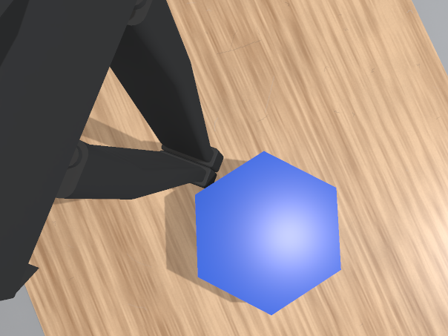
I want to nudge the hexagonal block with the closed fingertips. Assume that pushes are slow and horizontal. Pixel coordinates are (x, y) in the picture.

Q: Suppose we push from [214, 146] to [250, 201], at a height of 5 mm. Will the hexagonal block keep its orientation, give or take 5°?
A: Yes

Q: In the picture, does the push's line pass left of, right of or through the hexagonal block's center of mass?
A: Through it

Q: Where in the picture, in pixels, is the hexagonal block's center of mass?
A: [269, 232]

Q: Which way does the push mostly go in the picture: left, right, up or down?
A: down
